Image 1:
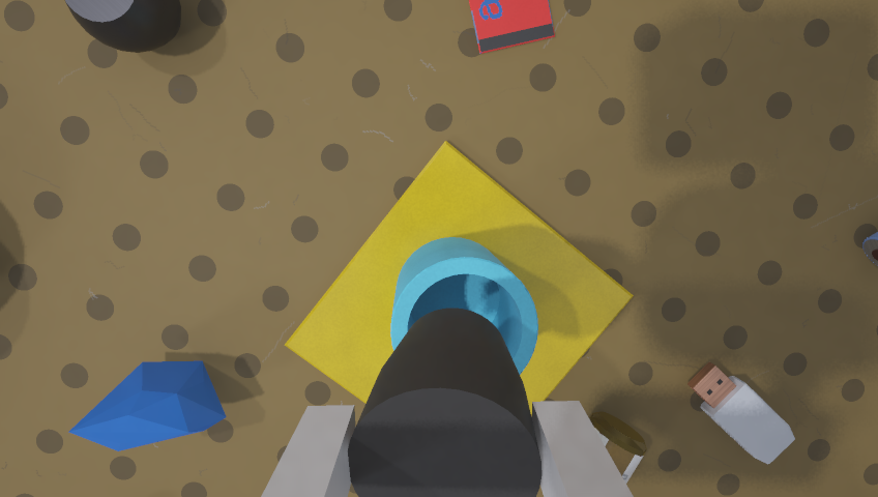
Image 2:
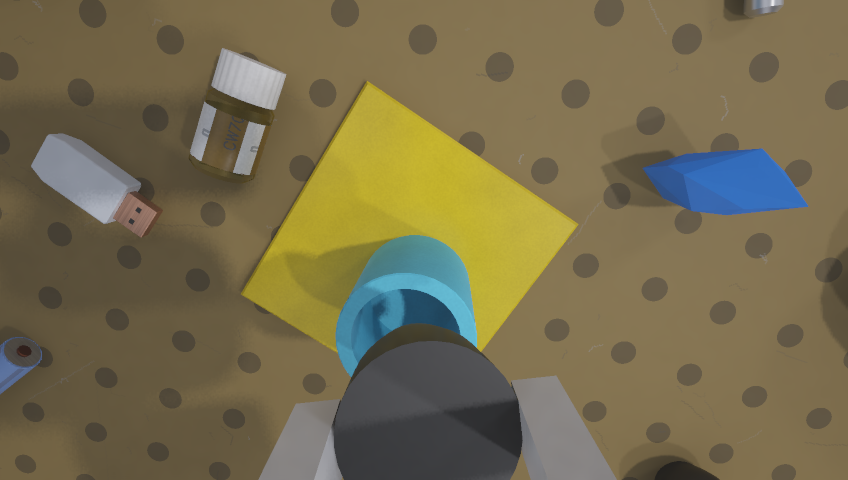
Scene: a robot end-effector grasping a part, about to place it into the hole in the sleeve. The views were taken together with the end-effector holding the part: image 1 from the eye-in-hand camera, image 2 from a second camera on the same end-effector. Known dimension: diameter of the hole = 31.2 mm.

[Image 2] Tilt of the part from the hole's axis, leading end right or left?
left

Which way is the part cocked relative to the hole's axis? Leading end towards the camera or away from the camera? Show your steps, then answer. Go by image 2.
If it were straight, the part would be seen about 30° from end-on
It's seen about 17° from end-on
Its tail end leans 30 - 17 = 13° towards the camera, so its leading end points away from the camera
Final answer: away

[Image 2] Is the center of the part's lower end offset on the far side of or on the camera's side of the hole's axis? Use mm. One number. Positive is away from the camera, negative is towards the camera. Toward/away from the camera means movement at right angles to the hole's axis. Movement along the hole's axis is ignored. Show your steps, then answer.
Image 2: leading end at (417, 372), hole at (405, 341)
Image 1: leading end at (454, 354), hole at (465, 330)
Let g be the gap along the axis, d the offset away from image 2's camera, and s the offset to the right in image 2
s ≈ 4.4 mm
In image 2 it looks 6.9 mm out along the axis: 0.44 g + 0.9 d - 0.03 s = 6.9
In image 1 it looks 4.4 mm out along the axis: 0.32 g - 0.8 d - 0.51 s = 4.4
Solving: g = 18.1 mm, d = -1.1 mm
Final answer: -1.1
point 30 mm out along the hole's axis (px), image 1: (480, 374)
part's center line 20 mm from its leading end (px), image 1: (448, 410)
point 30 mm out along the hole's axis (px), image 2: (394, 401)
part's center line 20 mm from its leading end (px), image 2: (423, 402)
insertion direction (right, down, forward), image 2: [0.05, -0.24, 0.97]
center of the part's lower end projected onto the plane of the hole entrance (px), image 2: (421, 339)
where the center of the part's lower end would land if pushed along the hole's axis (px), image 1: (448, 331)
